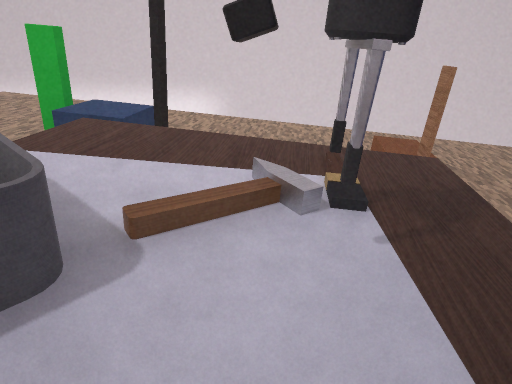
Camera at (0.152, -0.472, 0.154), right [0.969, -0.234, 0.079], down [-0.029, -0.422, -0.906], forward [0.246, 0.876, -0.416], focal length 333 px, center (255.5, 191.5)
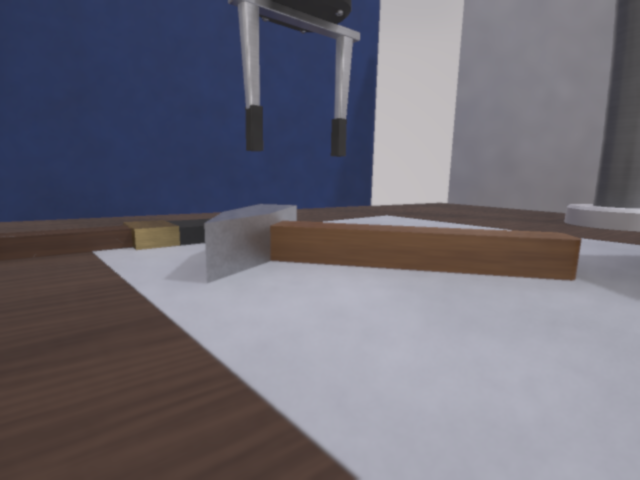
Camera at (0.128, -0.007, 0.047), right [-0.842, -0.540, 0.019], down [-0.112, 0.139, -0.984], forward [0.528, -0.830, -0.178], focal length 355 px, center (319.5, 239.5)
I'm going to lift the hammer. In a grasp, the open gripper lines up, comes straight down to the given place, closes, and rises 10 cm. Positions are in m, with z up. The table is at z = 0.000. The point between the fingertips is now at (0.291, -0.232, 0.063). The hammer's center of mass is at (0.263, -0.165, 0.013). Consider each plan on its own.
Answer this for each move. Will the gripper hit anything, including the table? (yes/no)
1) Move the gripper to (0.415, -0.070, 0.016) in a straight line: no
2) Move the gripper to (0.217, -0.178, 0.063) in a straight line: no
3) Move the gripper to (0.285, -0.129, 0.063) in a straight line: no
